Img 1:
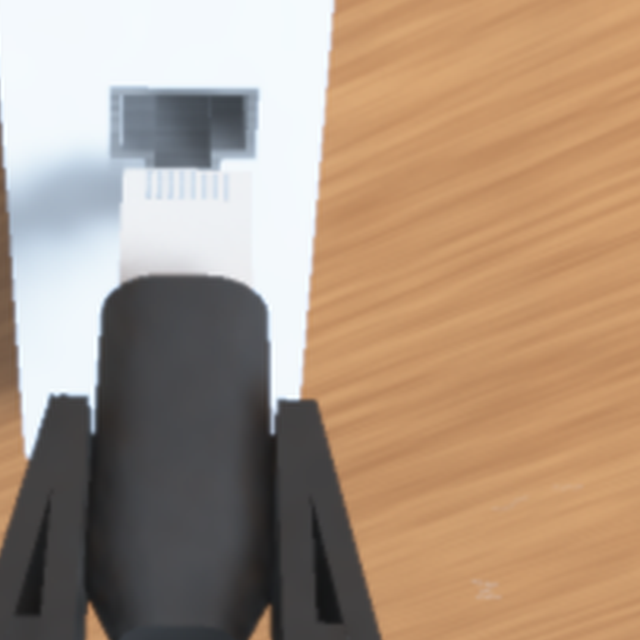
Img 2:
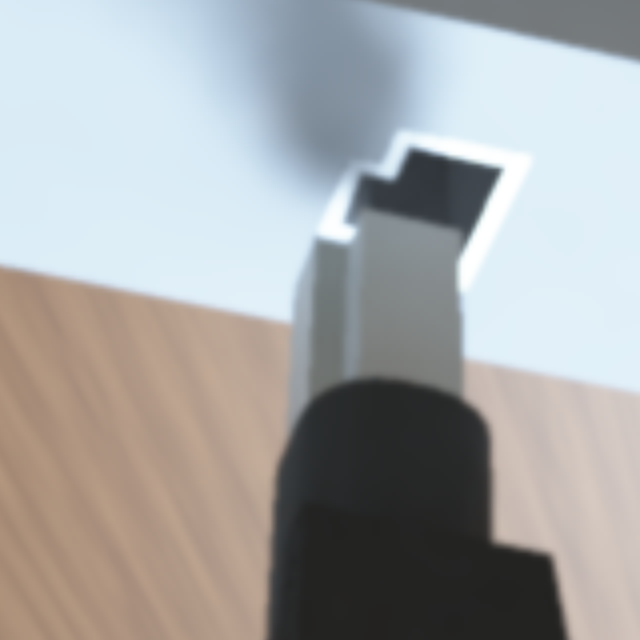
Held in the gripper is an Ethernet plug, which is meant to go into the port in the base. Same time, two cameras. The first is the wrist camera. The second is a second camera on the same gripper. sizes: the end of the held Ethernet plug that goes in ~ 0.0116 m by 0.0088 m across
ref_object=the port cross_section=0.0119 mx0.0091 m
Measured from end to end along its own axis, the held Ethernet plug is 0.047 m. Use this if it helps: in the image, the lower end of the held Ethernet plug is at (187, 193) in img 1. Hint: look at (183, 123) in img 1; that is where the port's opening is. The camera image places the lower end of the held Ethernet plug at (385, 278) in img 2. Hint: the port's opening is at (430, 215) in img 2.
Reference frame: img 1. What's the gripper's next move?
Move the Ethernet plug 0.3 cm toward the camera. Then guide it straight in.
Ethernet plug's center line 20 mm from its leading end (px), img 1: (183, 363)
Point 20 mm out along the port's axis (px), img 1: (185, 278)
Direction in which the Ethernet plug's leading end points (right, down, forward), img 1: [0.02, -0.69, 0.72]
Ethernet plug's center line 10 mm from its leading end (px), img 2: (383, 392)
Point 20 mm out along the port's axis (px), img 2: (438, 449)
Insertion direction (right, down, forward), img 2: [0.00, -0.72, 0.70]
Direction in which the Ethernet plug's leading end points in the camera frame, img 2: [0.02, -0.69, 0.72]
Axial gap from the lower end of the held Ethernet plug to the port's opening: 0.6 cm
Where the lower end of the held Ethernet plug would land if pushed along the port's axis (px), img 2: (384, 209)
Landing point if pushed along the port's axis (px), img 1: (186, 148)

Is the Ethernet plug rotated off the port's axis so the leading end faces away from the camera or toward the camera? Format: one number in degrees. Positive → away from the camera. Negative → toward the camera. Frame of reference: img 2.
2
